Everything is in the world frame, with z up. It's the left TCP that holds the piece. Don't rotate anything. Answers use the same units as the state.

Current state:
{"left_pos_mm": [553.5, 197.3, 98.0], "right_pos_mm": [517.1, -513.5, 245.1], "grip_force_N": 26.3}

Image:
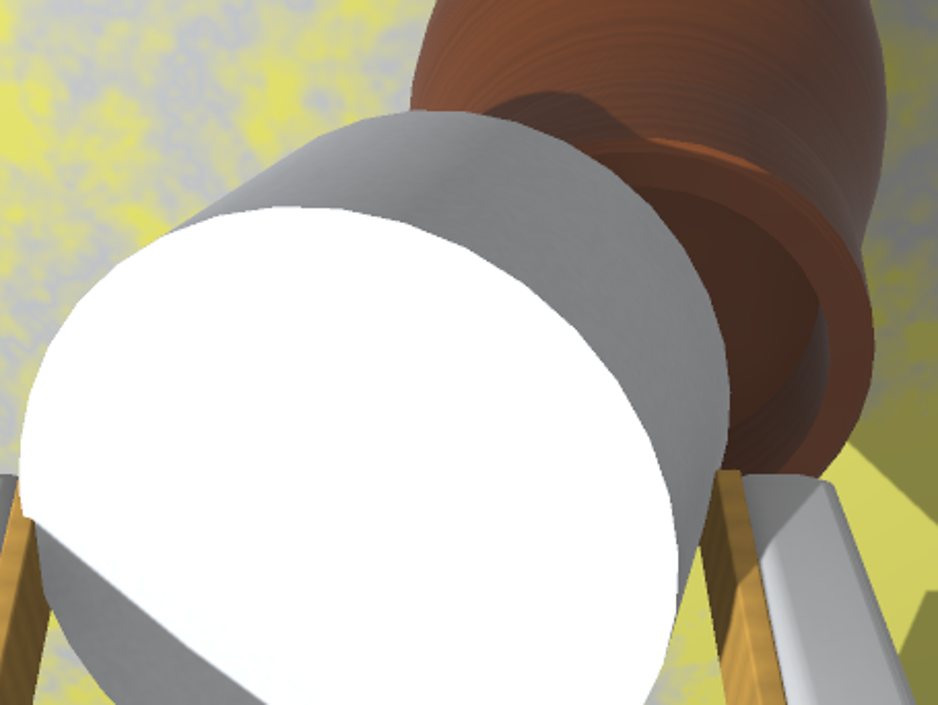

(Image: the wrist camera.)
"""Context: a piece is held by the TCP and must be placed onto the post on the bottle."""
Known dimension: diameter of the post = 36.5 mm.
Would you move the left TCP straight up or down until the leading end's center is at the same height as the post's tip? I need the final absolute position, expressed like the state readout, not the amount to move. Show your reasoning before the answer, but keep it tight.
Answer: Now at [553.5, 197.3, 98.0]
Move by [0.0, 0.0, -6.0]
x: 553.5 + 0.0 = 553.5
y: 197.3 + 0.0 = 197.3
z: 98.0 - 6.0 = 92.0
Answer: [553.5, 197.3, 92.0]

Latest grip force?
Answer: 26.3 N
